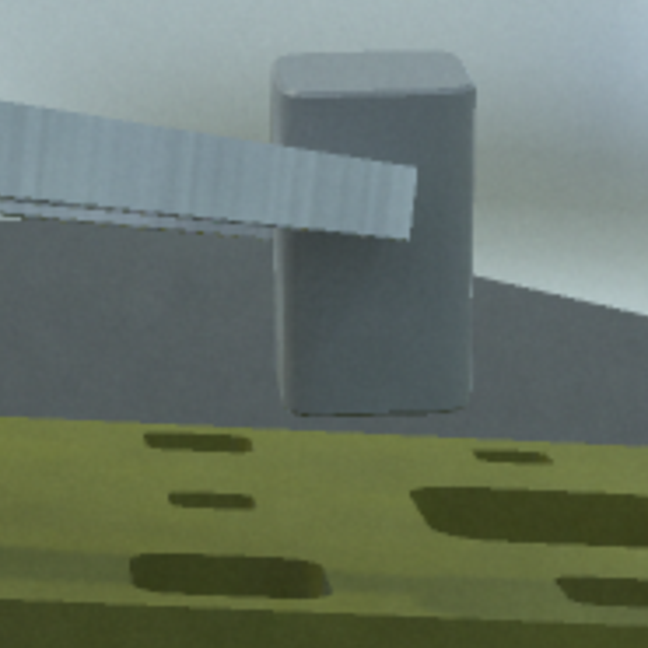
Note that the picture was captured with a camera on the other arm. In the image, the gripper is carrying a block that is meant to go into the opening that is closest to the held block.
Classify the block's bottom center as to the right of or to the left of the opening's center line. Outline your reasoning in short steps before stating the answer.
Bottom at (371, 387), opening at (229, 575)
Gap along the axis ≈ 22.0 mm
Pushed straight in, it lands at (358, 573)
Its miss has a component of 129.0 px right
Scale that way ≈ 8.51 px/mm
Offset = 129.0 / 8.51 = 15.2 mm
Final answer: Right
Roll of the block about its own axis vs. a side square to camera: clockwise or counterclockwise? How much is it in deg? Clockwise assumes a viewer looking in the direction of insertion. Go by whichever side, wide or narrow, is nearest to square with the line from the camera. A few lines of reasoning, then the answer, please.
Across its bottom, its midline runs from (283, 390) to (458, 385)
Square to the camera, that would run from (283, 388) to (459, 387)
So it's rolled about 5° counterclockwise
Final answer: Counterclockwise, 5°
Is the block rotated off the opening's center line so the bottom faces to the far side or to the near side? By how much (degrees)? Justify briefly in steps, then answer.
If it were straight, the block would be seen about 82° from end-on
It's seen about 72° from end-on
Its top leans 82 - 72 = 10° to the near side, so its bottom points to the far side
Final answer: Far side, 10°
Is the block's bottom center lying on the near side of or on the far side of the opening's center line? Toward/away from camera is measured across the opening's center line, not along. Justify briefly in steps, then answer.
Bottom at (371, 387), opening at (229, 575)
Gap along the axis ≈ 22.0 mm
Pushed straight in, it lands at (358, 573)
Its miss has a component of 9.4 px to the far side
Scale that way ≈ 1.75 px/mm
Offset = 9.4 / 1.75 = 5.4 mm
Final answer: Far side
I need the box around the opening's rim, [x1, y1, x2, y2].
[128, 550, 336, 600]
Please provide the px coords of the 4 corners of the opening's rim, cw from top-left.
(128, 550), (319, 559), (336, 600), (131, 592)
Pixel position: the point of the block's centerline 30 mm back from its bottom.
(371, 128)
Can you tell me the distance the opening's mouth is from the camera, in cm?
32.6 cm
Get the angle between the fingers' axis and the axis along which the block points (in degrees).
82°
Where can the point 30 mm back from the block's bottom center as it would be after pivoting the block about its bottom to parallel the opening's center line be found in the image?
(388, 122)
